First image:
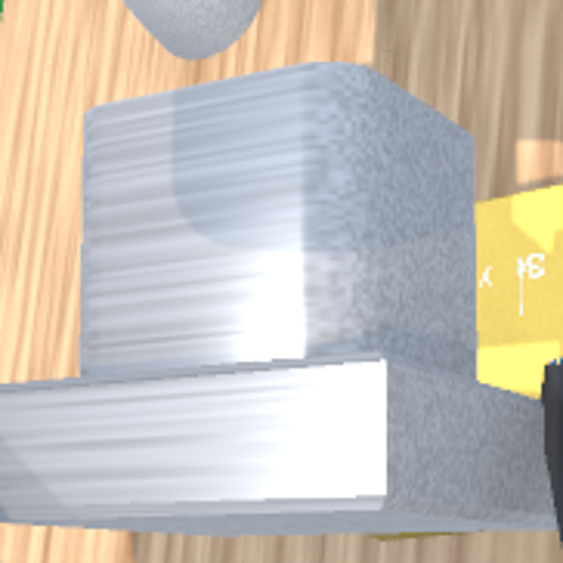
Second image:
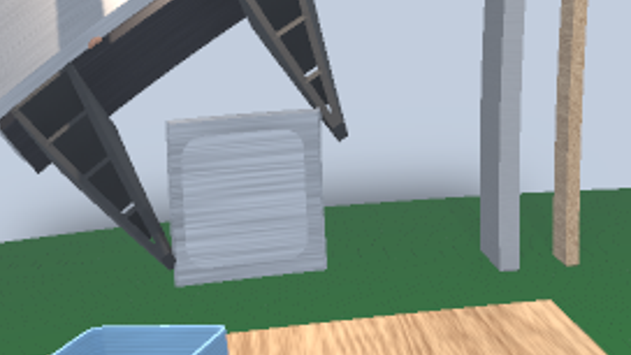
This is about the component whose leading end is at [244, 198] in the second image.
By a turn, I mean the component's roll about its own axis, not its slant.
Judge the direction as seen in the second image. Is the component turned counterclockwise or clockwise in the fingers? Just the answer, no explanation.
clockwise
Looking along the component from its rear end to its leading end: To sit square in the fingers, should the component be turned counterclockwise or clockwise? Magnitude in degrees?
31° clockwise
